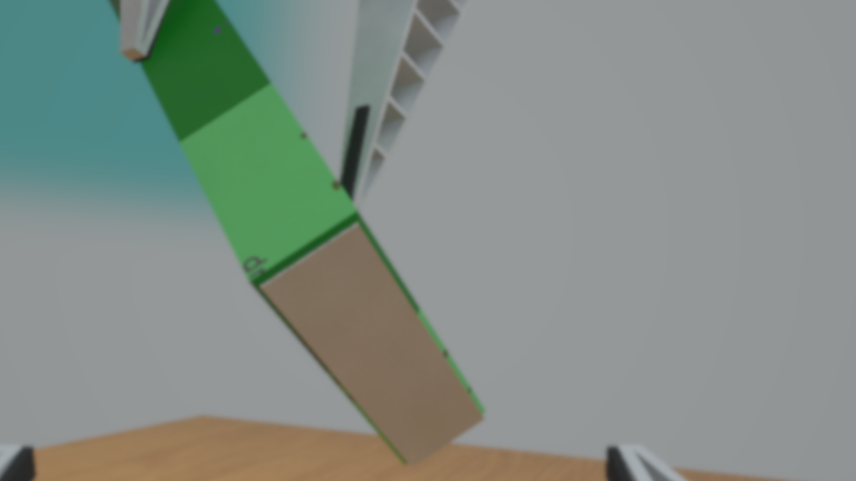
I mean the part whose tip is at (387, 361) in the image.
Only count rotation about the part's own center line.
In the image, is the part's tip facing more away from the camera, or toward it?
toward
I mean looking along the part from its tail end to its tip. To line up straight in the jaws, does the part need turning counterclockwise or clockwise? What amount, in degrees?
12° clockwise
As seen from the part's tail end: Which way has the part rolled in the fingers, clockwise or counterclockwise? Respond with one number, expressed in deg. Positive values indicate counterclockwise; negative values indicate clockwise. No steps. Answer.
12
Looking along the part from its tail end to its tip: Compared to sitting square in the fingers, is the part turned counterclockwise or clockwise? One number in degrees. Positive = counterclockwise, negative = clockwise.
12
